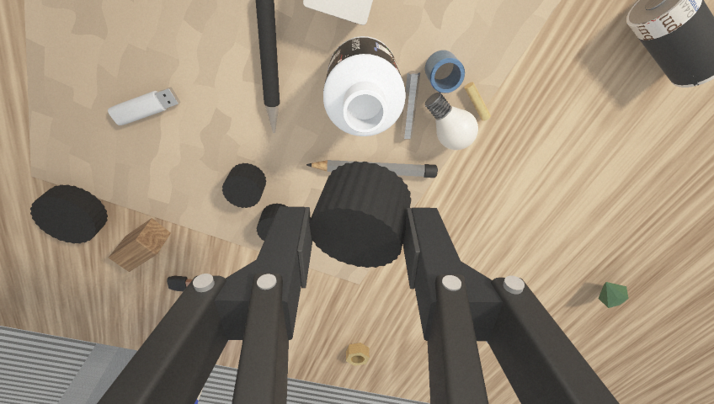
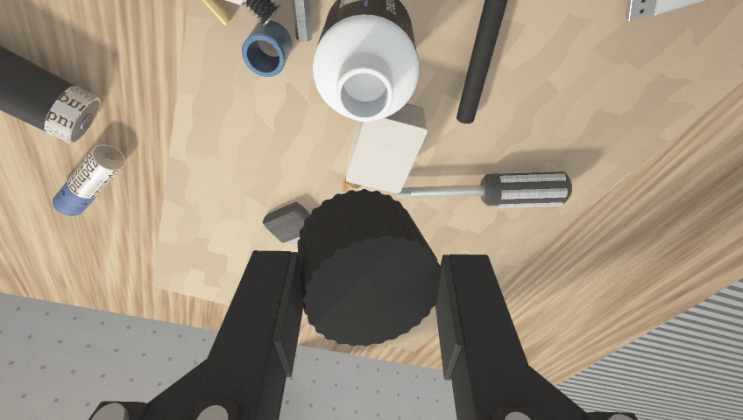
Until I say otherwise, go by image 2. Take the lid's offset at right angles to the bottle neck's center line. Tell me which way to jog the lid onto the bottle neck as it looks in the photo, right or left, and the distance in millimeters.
Left, 1 millimeter
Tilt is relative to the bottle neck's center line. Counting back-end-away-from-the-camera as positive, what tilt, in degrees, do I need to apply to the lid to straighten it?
14 degrees
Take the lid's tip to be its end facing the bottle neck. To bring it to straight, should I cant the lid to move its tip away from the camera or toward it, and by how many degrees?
Tip toward the camera, 14°
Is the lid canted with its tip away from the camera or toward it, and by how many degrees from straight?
Tip away from the camera, 14°
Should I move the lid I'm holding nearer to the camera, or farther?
I should move it nearer.
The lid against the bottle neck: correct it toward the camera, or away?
toward the camera
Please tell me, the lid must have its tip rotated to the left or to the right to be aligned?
To the right.
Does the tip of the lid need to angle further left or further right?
Further right
